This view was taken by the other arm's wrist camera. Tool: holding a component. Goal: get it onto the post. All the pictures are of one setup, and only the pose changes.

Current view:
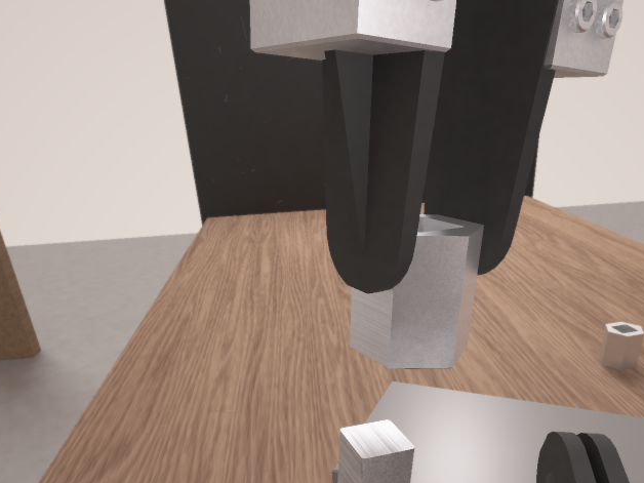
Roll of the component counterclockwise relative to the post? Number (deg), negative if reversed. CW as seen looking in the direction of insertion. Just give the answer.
+12

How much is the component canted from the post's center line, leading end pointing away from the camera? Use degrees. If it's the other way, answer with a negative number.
+1

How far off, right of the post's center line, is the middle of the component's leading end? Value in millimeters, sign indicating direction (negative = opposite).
+5

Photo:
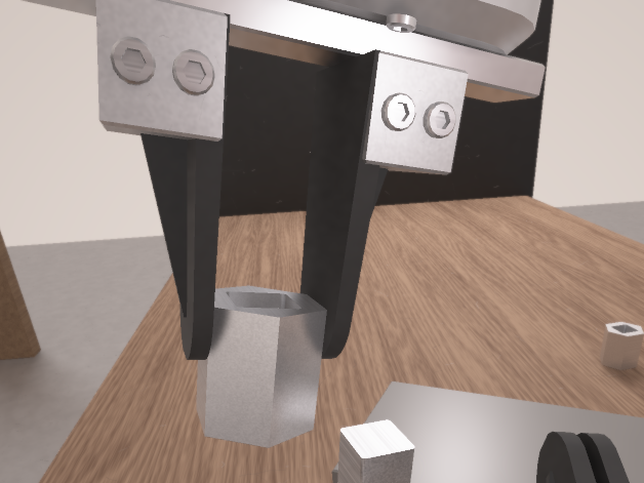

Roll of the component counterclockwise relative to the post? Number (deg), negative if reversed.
-2

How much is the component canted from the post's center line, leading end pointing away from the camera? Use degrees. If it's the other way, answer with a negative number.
-5

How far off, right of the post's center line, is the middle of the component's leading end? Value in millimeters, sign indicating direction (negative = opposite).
-27

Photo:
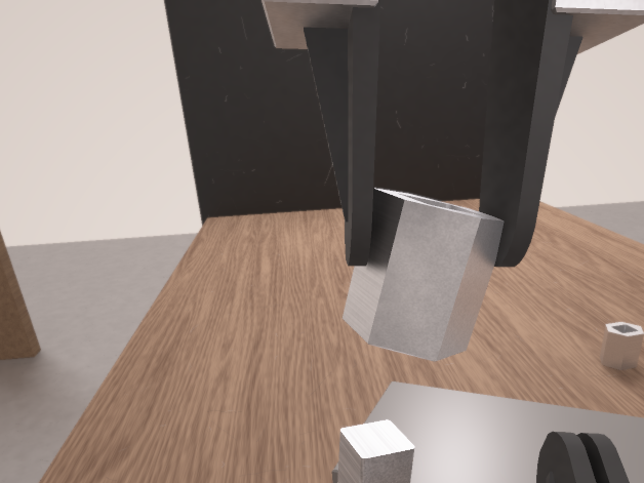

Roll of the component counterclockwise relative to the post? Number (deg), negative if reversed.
-1

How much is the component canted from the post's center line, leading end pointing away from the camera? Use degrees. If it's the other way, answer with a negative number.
-4

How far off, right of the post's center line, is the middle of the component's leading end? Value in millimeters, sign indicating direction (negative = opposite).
+4

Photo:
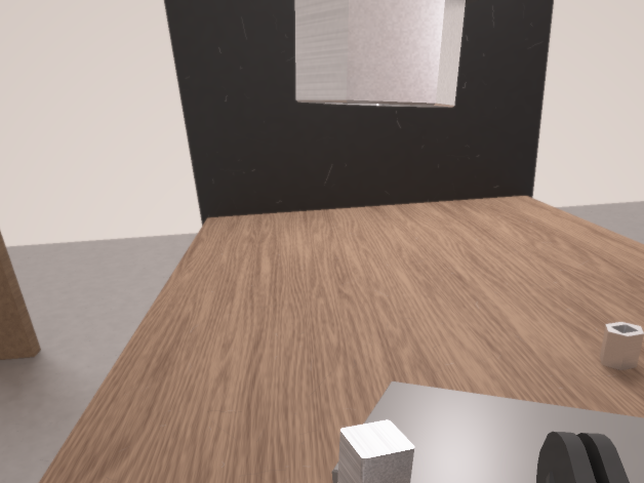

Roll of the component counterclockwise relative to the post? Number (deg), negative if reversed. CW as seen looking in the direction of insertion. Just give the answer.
+15

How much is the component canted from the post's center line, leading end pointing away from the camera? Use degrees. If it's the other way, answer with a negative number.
+1

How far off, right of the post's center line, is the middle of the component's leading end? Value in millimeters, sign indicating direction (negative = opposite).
-5

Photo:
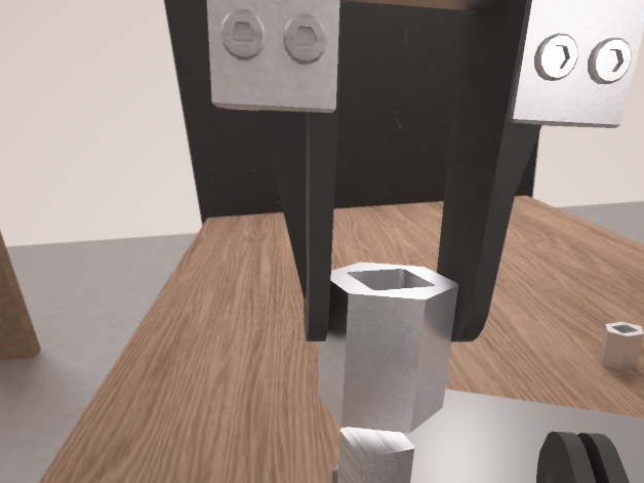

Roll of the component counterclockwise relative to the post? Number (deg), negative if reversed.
0

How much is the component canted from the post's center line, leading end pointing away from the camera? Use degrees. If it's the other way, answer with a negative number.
0

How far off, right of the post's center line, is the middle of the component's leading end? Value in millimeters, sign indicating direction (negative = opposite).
0

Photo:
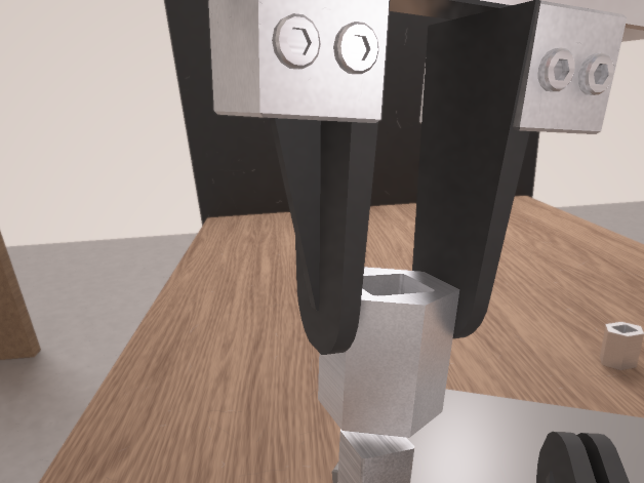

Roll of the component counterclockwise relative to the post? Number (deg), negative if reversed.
0

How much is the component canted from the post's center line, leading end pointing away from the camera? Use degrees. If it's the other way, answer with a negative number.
0

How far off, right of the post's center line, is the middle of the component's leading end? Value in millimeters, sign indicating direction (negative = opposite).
0

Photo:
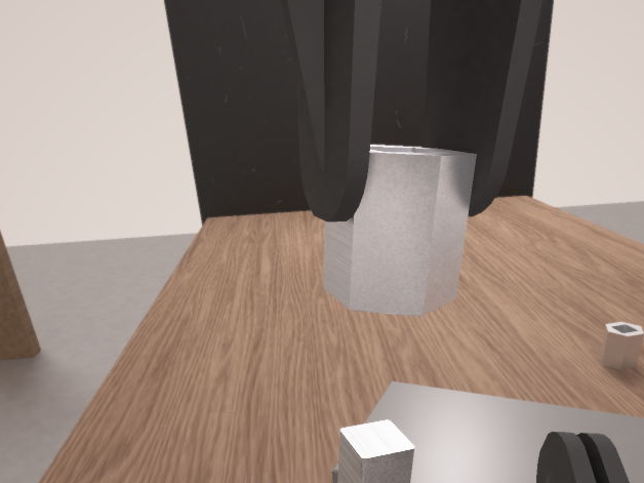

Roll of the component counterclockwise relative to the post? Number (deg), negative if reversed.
0

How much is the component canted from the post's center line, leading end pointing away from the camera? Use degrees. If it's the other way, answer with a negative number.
+1

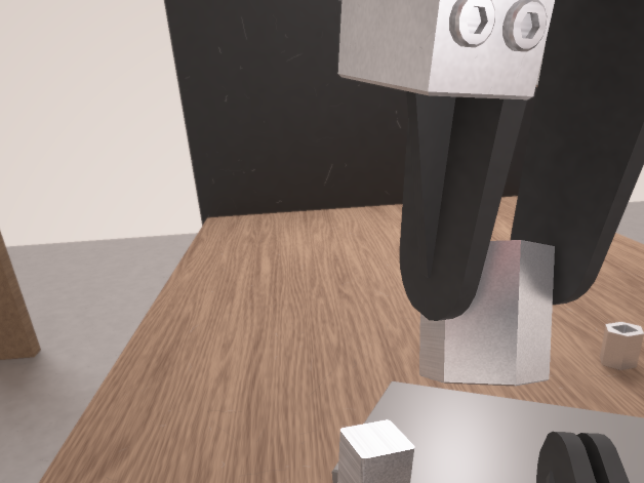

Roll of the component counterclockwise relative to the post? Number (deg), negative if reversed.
-11

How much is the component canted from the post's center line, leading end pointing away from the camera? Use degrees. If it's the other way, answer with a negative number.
-18

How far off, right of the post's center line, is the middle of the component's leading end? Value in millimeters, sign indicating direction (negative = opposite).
+21
